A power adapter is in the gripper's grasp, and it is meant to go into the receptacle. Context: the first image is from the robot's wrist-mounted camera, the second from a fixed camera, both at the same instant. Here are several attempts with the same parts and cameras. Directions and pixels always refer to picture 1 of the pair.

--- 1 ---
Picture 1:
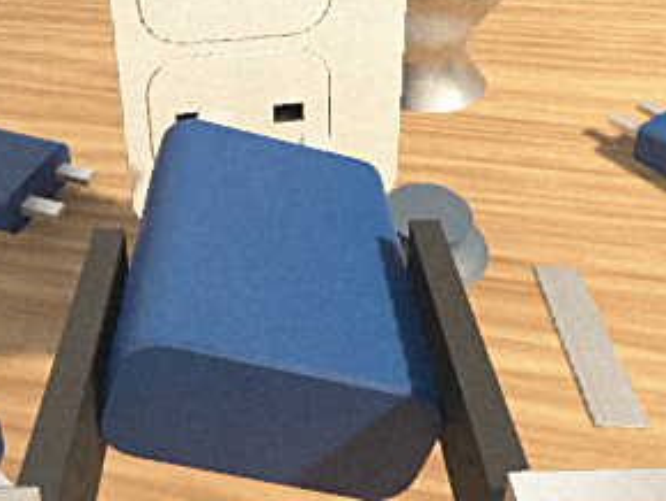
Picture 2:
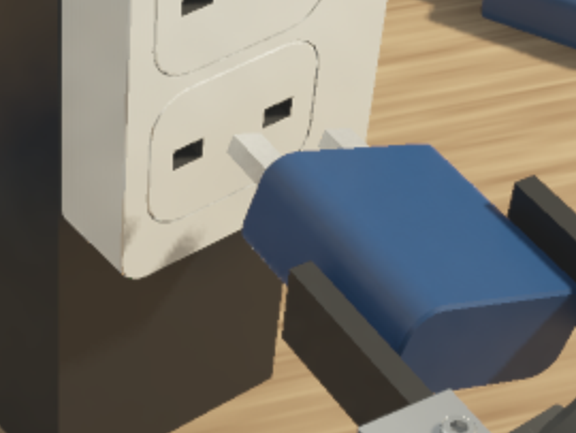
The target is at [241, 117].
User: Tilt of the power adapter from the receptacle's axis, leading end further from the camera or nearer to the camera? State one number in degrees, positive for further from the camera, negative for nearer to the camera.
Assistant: 1
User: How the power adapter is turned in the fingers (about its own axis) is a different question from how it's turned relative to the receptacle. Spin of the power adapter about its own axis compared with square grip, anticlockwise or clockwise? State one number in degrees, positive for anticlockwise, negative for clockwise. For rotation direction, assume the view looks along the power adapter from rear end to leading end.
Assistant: -18
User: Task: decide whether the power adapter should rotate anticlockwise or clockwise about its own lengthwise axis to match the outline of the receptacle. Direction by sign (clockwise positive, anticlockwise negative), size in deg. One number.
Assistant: -18
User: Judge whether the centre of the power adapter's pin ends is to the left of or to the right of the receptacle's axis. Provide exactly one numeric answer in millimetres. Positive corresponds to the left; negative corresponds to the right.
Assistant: -4.5
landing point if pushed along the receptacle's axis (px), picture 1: [258, 99]

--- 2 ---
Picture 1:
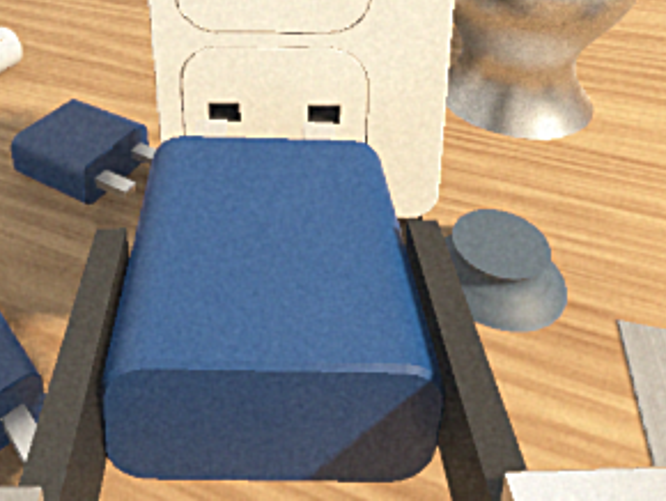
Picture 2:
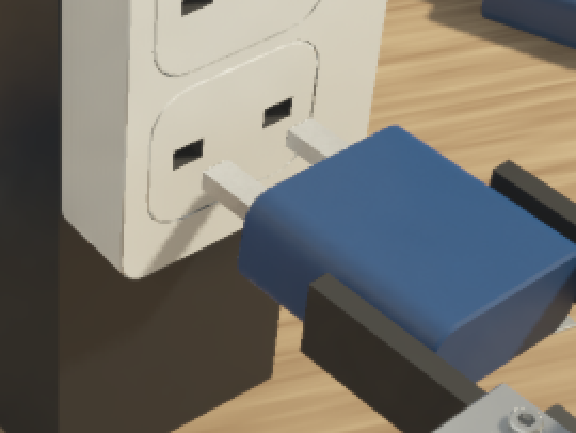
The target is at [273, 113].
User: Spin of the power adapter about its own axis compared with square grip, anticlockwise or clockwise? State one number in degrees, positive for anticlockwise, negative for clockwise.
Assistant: -4
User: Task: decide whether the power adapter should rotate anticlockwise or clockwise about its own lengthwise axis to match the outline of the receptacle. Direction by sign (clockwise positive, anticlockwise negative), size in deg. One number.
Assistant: -4
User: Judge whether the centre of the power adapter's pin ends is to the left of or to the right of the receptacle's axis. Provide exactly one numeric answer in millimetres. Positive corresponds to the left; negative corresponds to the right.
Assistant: 1.6
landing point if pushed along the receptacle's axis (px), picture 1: [267, 105]

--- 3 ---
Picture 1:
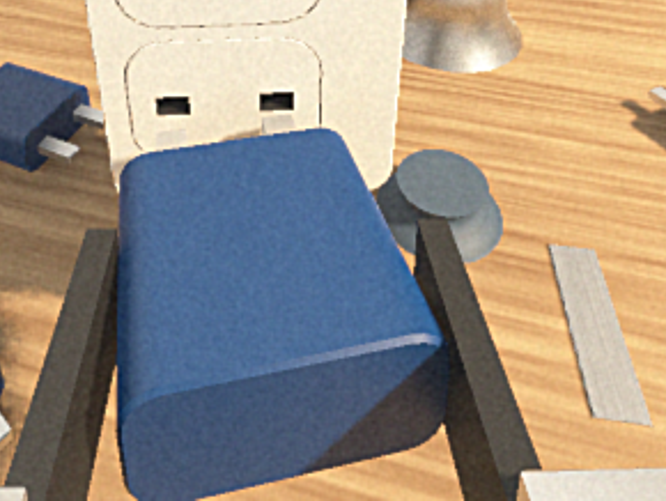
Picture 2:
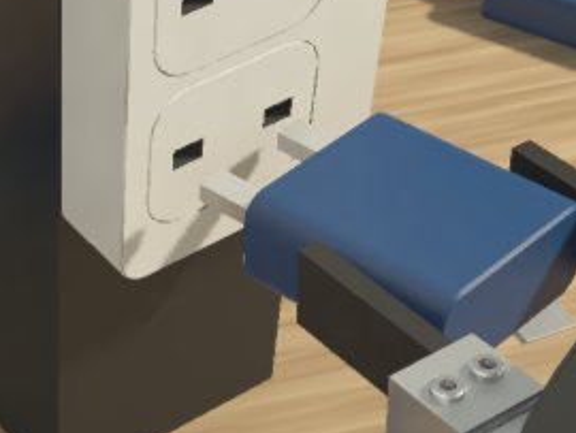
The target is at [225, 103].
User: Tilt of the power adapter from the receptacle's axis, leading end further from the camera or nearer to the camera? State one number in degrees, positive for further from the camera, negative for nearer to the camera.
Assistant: 7
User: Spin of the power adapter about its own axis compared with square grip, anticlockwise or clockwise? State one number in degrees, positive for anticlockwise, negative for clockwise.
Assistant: 1
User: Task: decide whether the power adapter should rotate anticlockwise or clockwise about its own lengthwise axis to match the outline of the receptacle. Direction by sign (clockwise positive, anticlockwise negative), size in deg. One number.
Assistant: 0
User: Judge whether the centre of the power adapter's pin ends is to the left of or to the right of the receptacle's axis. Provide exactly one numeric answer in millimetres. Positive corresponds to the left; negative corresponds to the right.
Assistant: 0.1
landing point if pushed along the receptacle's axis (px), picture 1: [224, 113]

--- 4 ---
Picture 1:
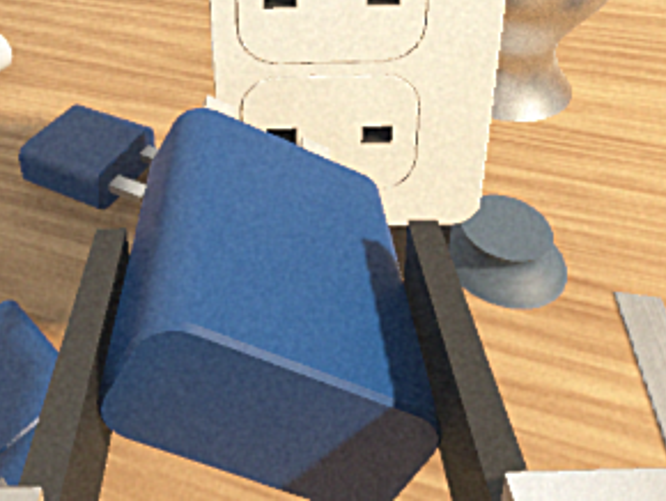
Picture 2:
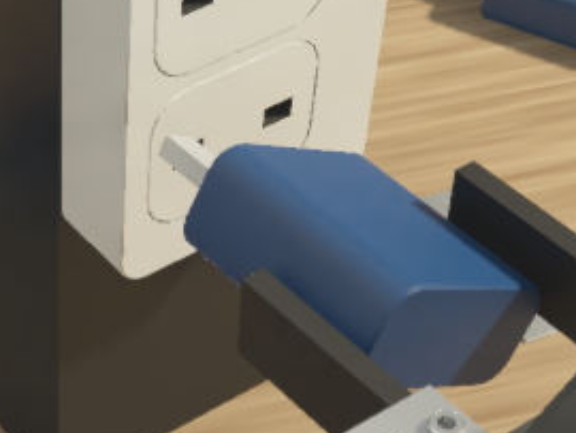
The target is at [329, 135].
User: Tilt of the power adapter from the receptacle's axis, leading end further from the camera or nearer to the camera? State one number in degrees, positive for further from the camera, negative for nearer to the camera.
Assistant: 2
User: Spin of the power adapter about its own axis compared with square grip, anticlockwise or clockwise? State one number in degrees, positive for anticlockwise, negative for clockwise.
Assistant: -29
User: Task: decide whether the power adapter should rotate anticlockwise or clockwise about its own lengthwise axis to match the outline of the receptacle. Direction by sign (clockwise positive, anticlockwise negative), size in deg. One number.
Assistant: -29
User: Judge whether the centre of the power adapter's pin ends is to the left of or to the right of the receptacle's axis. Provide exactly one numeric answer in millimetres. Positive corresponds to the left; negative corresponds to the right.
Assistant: 14.0
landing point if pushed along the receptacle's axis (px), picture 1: [263, 94]

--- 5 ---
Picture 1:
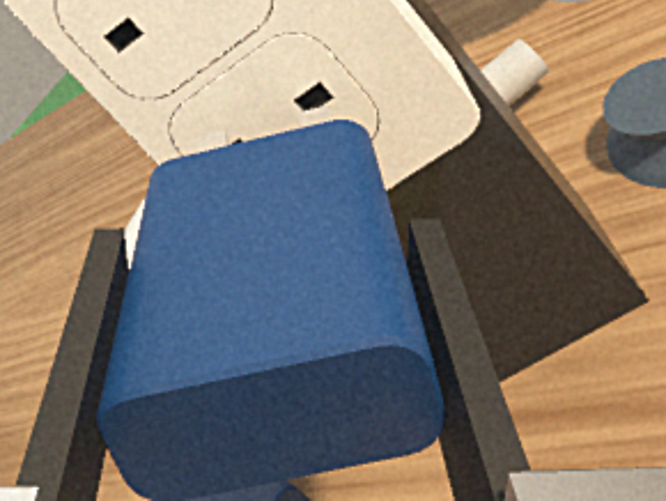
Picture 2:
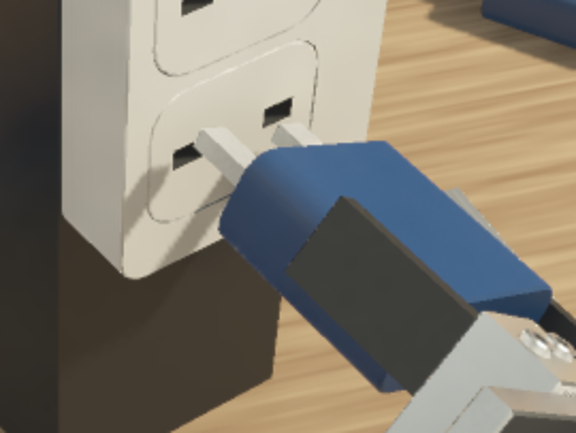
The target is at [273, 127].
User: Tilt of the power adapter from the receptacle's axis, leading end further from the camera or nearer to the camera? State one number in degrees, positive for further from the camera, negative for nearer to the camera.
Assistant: -3
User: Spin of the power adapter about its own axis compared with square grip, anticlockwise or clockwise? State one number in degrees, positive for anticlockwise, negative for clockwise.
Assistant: 14
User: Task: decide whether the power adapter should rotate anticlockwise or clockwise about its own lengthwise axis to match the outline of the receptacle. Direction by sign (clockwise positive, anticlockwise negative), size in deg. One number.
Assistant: -24
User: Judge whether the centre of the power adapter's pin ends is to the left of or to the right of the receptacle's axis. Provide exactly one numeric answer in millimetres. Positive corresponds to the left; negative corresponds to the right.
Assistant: 1.8
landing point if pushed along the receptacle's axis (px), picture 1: [265, 118]

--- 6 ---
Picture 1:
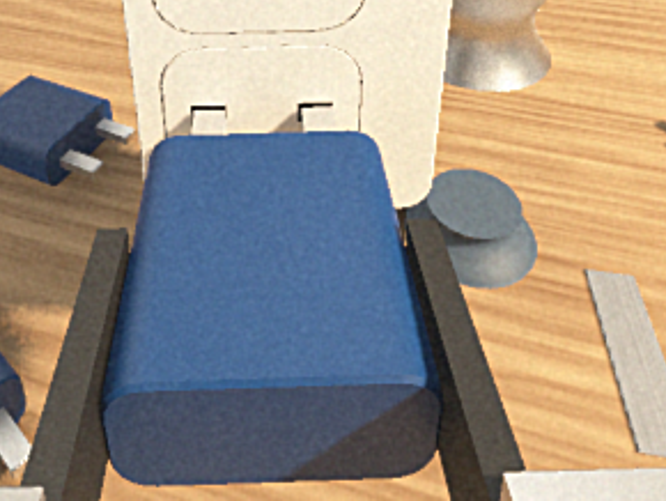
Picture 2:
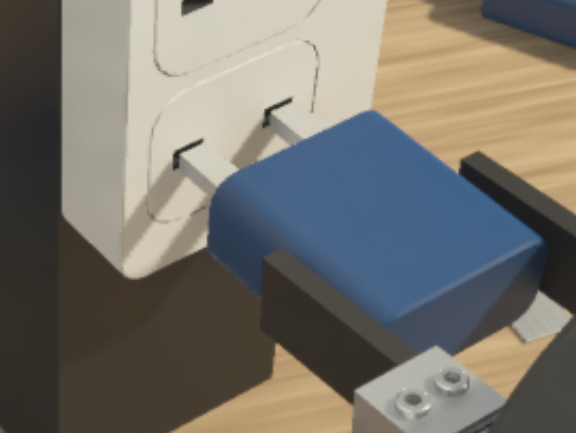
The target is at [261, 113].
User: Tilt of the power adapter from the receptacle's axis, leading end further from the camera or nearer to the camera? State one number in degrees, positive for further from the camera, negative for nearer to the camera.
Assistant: 0
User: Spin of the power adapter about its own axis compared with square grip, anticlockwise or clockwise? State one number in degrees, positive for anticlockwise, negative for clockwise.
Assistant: 0
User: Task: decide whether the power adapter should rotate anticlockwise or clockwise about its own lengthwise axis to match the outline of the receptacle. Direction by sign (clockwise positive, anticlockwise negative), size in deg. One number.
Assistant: 0
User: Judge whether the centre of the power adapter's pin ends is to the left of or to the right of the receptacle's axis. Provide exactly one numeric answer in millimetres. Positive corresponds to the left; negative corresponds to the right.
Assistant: -0.4
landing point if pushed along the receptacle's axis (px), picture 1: [263, 113]
